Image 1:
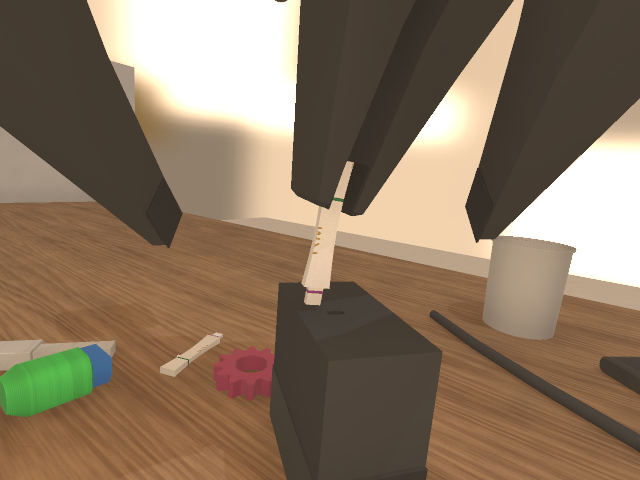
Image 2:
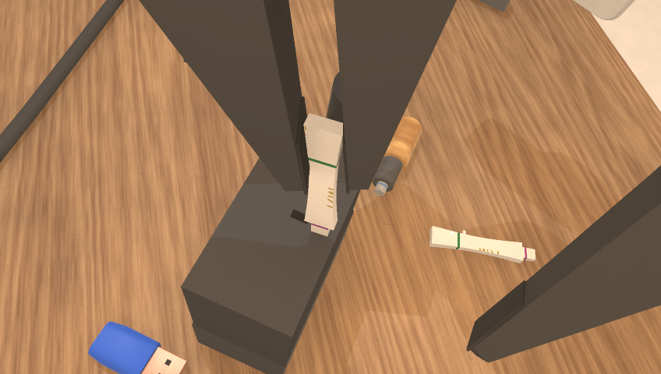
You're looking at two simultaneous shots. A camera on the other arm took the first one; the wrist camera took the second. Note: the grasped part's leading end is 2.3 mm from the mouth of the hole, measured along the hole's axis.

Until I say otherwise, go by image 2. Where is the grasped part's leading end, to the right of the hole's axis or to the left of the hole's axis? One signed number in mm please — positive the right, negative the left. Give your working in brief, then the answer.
Tip at (320, 231), hole at (300, 216)
Gap along the axis ≈ 2.3 mm
Pushed straight in, it lands at (319, 234)
Its miss has a component of 22.7 px to the right
Scale that way ≈ 3.29 px/mm
Offset = 22.7 / 3.29 = 6.9 mm
=> +6.9
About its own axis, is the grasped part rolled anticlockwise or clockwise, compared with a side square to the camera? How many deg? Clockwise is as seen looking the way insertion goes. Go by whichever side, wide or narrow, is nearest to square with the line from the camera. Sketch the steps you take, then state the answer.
Across its tip, its midline runs from (312, 228) to (328, 233)
Square to the camera, that would run from (311, 230) to (329, 231)
So it's rolled about 18° clockwise
=> Clockwise, 18 deg
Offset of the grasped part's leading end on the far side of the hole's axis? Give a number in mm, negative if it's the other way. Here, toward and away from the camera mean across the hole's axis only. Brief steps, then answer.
Image 2: tip at (320, 231), hole at (300, 216)
Image 1: tip at (312, 303), hole at (335, 312)
Let g be the gap along the axis, d the offset away from image 2's camera, and s the offset to the right in image 2
s ≈ 6.9 mm
In image 2 it looks -3.1 mm out along the axis: 0.47 g + 0.88 d - 0.04 s = -3.1
In image 1 it looks 2.2 mm out along the axis: 0.93 g - 0.3 d - 0.2 s = 2.2
Solving: g = 2.4 mm, d = -4.5 mm
=> -4.5
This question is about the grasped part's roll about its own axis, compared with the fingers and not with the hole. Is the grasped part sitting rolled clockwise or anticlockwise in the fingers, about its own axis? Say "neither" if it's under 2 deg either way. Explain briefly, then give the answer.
Across its tip, its midline runs from (312, 228) to (328, 233)
Square in the fingers, that would run from (311, 230) to (329, 231)
So it's rolled about 18° clockwise
=> Clockwise
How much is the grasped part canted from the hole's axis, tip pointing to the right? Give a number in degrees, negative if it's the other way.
+6
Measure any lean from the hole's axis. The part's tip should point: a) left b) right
a
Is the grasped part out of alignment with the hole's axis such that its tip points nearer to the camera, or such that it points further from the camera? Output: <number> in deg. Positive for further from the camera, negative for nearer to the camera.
-2
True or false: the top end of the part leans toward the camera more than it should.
False
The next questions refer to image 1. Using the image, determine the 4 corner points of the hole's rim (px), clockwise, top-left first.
(326, 311), (342, 310), (345, 314), (328, 314)
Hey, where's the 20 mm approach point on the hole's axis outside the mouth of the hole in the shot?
(340, 254)
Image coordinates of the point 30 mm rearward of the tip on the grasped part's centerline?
(328, 216)
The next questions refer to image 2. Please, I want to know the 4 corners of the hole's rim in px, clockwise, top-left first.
(293, 209), (311, 216), (307, 224), (289, 216)
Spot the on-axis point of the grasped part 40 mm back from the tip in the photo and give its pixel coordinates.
(324, 147)
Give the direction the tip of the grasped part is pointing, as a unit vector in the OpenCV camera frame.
[-0.04, 0.55, 0.83]
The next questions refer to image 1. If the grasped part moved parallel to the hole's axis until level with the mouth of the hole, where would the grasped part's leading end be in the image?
(311, 310)
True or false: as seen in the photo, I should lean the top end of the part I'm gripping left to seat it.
True
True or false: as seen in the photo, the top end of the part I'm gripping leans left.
False
